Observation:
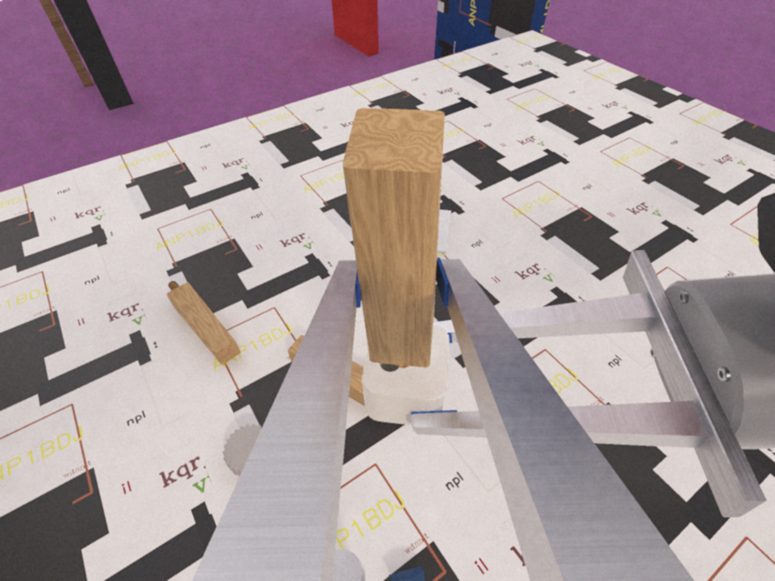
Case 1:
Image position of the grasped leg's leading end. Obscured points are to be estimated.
(403, 359)
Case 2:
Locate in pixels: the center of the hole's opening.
(390, 362)
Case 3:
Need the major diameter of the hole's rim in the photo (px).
21 px
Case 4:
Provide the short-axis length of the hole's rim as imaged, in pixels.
19 px
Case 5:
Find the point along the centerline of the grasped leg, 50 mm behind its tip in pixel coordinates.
(400, 287)
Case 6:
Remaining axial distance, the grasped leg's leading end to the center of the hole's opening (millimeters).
9 mm
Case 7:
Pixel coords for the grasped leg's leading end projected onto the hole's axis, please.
(390, 350)
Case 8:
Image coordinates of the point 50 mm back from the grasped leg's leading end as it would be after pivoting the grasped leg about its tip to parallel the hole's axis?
(405, 271)
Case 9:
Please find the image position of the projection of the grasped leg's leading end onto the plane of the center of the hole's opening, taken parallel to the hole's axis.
(402, 371)
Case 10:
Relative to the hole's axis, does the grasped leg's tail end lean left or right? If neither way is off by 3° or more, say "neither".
neither
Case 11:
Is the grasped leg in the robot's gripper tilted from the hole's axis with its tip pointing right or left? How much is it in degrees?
Right, 2°
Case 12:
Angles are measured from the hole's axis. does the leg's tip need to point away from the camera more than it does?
no
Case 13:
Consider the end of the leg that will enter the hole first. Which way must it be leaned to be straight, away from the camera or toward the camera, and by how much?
Toward the camera, 7°
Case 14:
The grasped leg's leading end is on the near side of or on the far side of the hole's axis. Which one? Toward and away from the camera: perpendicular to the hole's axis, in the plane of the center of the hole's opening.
Near side
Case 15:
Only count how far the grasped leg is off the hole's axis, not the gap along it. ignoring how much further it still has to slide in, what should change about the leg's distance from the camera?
make it farther
